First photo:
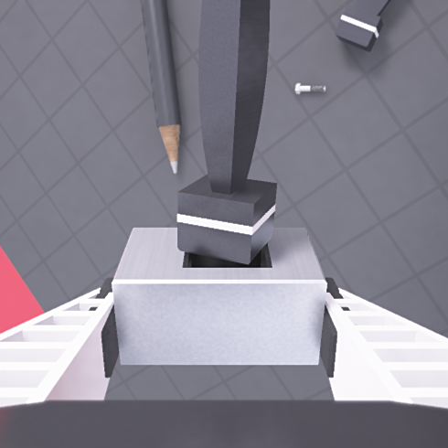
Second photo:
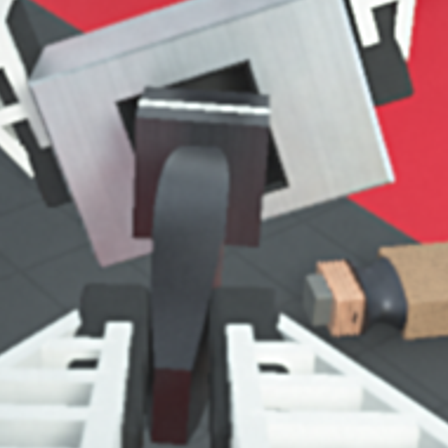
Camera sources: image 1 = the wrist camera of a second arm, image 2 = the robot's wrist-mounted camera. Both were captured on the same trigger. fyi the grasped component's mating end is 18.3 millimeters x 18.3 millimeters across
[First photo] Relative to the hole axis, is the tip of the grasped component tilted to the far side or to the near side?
near side
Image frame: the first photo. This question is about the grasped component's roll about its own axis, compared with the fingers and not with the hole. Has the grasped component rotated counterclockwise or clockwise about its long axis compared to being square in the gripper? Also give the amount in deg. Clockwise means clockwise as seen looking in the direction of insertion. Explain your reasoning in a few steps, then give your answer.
Across its tip, its midline runs from (194, 238) to (259, 251)
Square in the fingers, that would run from (194, 239) to (260, 250)
So it's rolled about 2° clockwise
So: 2° clockwise
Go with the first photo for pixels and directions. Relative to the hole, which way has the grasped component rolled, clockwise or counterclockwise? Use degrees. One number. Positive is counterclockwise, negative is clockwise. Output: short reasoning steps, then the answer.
Across its tip, its midline runs from (194, 238) to (259, 251)
Matched to the hole, that would run from (191, 243) to (261, 245)
So it's rolled about 22° clockwise
So: -22
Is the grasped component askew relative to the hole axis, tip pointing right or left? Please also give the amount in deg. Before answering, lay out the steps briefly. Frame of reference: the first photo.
Tip at (226, 244)
50 mm back along its center line: (237, 22)
If it were straight, that would be at (228, 21)
The difference has a component of 9.1 px right
At about 4.85 px/mm, that's 9.1 / 4.85 = 1.9 mm
Its rear end leans asin(1.9 / 50) = 2° that way, so its tip points left
So: 2° left
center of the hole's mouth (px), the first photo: (226, 249)
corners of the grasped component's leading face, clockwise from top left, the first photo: (180, 250), (208, 227), (270, 238), (248, 264)
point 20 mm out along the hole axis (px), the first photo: (227, 170)
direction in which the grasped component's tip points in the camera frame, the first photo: [-0.04, 0.90, 0.44]
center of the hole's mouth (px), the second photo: (203, 144)
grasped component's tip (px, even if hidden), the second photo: (203, 147)
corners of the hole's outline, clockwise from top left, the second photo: (122, 105), (244, 67), (282, 183), (164, 219)
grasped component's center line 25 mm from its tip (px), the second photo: (195, 212)
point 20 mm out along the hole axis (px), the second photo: (201, 189)
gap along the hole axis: 1.2 mm
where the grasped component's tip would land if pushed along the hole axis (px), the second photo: (203, 144)
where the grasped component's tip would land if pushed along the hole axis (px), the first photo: (226, 249)
